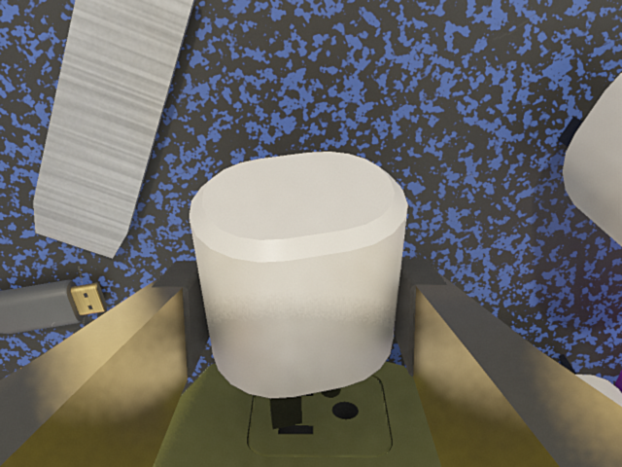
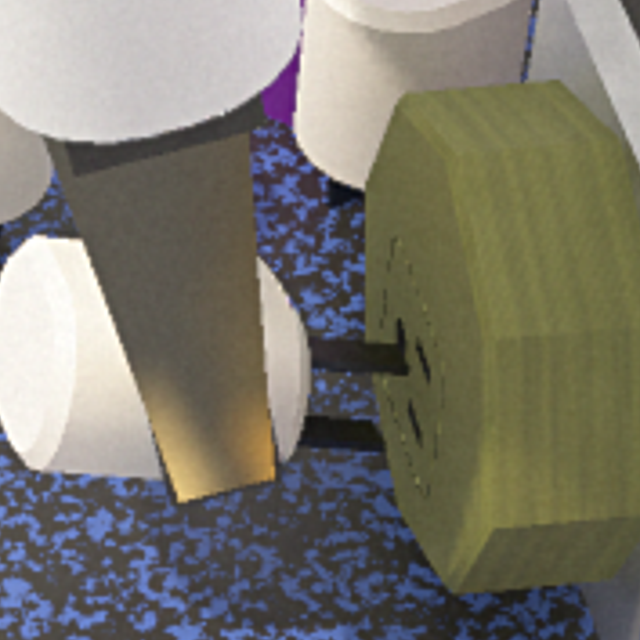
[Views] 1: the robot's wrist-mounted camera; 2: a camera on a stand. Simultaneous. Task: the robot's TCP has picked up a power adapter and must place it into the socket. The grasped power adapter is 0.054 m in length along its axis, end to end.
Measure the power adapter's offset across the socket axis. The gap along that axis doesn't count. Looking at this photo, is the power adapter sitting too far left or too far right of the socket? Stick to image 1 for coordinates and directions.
It's sitting too far left.
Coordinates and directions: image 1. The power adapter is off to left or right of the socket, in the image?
Left
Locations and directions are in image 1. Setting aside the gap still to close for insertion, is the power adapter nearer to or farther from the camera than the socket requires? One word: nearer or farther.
nearer
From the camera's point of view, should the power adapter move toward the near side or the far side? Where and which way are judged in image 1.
Toward the far side.
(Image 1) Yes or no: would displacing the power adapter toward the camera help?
No
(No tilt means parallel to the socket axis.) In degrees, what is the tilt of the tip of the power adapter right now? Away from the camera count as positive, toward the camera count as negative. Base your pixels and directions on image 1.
+14°
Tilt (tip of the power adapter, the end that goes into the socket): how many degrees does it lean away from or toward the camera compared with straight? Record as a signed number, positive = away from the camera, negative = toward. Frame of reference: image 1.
14°
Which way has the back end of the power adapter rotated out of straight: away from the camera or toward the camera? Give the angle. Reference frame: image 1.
Toward the camera, 14°
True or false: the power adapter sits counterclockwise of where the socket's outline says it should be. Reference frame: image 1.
True.
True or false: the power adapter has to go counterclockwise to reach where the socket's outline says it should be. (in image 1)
False.
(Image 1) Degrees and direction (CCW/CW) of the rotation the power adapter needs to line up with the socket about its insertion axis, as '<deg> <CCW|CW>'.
13 CW
